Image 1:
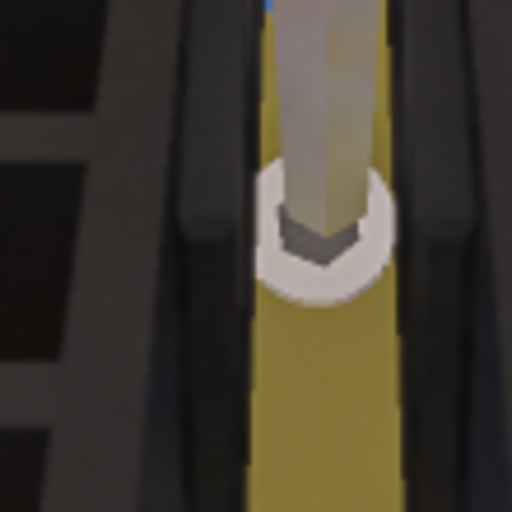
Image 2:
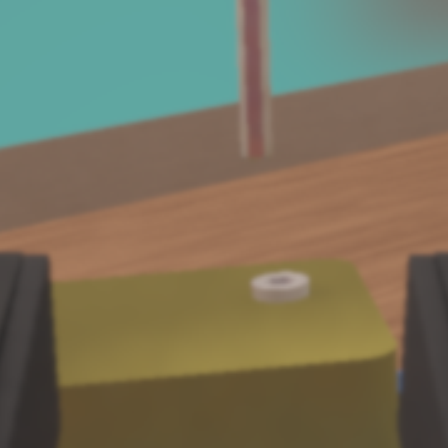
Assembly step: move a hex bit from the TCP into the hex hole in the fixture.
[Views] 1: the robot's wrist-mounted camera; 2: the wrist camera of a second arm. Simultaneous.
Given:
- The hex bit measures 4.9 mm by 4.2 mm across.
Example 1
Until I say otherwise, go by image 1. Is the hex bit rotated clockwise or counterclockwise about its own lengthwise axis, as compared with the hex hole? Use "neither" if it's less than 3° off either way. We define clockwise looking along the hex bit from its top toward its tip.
Clockwise
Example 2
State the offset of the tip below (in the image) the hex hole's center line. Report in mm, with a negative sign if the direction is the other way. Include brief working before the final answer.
Tip at [326, 193], hex hole at [318, 223]
Gap along the axis ≈ 20.4 mm
Pushed straight in, it lands at [326, 262]
Its miss has a component of 39.1 px down in the image
Scale that way ≈ 16.87 px/mm
Offset = 39.1 / 16.87 = 2.3 mm
Answer: 2.3
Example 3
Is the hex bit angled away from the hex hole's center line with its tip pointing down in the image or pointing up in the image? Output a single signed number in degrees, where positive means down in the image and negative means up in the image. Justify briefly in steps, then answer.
Tip at [326, 193]
30 mm back along its center line: [326, 23]
If it were straight, that would be at [326, 49]
The difference has a component of 26.4 px up in the image
At about 23.22 px/mm, that's 26.4 / 23.22 = 1.1 mm
Its top leans asin(1.1 / 30) = 2° that way, so its tip points down in the image
Answer: 2
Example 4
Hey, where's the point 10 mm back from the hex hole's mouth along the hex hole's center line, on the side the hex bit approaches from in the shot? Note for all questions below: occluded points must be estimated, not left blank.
[317, 189]
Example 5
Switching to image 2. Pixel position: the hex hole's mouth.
[280, 280]
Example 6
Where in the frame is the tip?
[256, 157]
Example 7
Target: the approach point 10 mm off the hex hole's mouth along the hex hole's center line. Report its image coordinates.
[276, 220]
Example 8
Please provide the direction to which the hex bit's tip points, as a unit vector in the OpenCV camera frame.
[0.04, 0.95, 0.31]
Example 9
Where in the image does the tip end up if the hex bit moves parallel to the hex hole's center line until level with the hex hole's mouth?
[265, 282]
